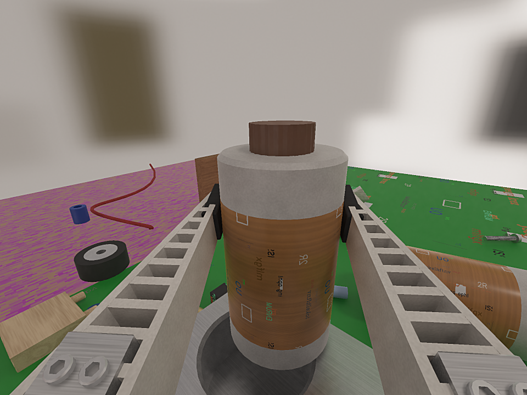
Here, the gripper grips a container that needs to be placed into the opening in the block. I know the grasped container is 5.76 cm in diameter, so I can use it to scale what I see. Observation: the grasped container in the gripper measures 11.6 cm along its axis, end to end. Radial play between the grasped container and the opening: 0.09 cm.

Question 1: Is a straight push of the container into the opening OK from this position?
No. Move the container 13.0 mm to the left and 15.3 mm toward the viewer. Then push it straight in.
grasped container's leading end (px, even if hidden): x=279, y=323
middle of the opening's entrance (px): x=256, y=348
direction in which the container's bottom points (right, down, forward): [0.01, 0.94, 0.35]
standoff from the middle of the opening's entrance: 0.9 mm
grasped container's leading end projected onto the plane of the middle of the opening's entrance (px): x=279, y=324
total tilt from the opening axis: 0°
